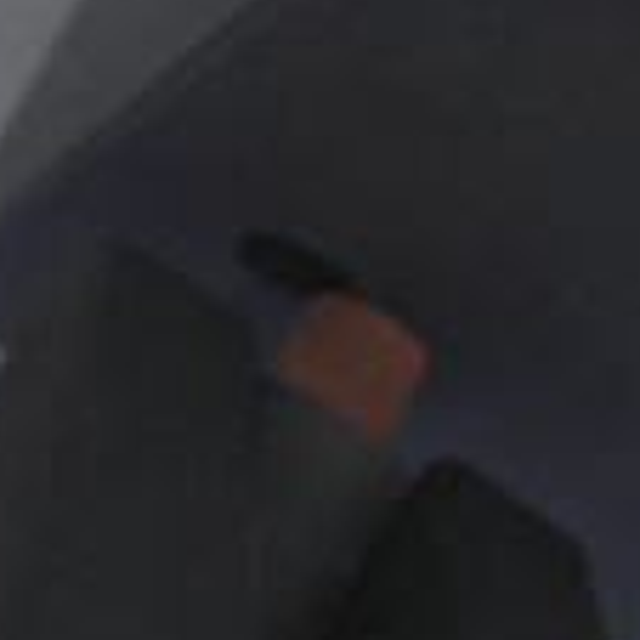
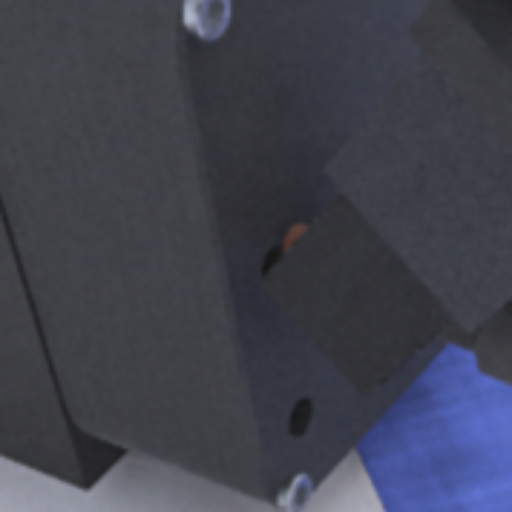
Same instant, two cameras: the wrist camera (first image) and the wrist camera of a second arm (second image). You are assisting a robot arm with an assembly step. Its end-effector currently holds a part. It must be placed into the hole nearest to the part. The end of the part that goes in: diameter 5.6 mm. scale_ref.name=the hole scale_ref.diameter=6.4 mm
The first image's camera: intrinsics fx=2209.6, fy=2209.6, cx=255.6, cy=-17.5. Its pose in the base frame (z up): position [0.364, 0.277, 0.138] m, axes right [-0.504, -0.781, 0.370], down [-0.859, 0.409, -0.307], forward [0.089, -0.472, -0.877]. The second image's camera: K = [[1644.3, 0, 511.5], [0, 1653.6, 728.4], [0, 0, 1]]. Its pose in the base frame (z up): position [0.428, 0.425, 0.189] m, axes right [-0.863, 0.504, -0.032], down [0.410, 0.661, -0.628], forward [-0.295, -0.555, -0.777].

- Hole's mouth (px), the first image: (297, 273)
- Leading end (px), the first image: (369, 329)
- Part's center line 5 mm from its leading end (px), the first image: (314, 429)
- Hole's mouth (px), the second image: (275, 267)
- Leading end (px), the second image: (294, 243)
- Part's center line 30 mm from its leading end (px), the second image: (471, 317)
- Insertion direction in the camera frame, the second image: [-0.87, -0.37, 0.33]
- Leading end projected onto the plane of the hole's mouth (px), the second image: (286, 240)
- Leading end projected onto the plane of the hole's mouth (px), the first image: (381, 301)

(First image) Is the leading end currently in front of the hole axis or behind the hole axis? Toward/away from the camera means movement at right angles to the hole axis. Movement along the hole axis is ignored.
In front

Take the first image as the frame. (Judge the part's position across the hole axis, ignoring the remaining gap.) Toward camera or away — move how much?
1 mm away from the camera.

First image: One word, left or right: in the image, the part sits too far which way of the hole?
right

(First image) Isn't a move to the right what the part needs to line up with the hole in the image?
No

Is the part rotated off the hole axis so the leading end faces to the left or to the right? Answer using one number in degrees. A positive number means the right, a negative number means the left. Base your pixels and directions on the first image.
+3

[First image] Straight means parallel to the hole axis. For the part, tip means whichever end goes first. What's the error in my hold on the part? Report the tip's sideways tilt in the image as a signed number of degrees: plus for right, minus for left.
3°
